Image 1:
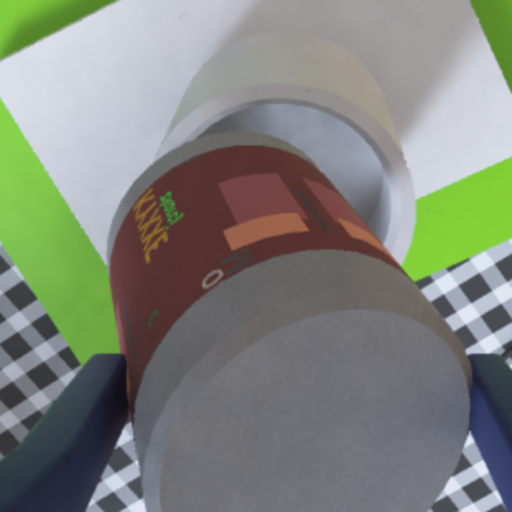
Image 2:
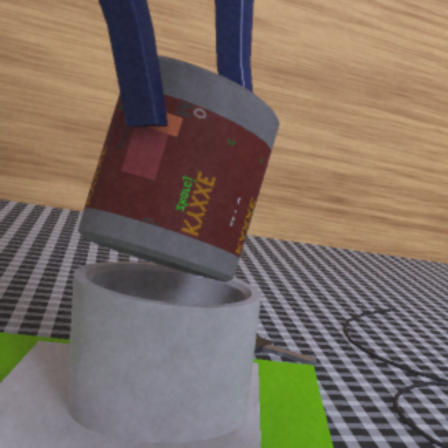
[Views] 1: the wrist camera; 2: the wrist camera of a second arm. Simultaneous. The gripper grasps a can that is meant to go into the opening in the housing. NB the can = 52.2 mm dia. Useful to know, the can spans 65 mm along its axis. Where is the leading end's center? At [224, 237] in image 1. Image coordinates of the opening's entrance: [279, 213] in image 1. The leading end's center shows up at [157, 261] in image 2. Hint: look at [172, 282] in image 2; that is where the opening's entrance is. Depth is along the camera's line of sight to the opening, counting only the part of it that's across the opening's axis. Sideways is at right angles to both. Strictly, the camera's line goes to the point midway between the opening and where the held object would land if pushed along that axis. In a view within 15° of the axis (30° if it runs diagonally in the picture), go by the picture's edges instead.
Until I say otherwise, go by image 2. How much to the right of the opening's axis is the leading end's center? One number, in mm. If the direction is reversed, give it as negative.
-6
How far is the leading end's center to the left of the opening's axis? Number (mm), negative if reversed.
6
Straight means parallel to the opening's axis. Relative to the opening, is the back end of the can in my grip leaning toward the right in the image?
Yes
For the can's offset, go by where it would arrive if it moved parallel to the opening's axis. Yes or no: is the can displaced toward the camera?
Yes
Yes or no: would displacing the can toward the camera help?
No
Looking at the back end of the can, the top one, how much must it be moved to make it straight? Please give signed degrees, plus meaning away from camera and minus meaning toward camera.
-15°
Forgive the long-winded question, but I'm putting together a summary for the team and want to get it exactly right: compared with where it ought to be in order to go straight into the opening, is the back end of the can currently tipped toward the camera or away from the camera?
Away
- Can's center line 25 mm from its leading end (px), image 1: [254, 300]
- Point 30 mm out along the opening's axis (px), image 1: [276, 283]
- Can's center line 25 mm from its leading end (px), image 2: [177, 195]
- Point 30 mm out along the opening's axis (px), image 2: [179, 204]
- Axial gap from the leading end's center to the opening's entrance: 10 mm
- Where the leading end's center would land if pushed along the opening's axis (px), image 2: [155, 287]
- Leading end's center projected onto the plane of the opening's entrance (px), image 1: [228, 216]
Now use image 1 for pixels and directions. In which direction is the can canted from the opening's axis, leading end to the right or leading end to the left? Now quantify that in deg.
18° left
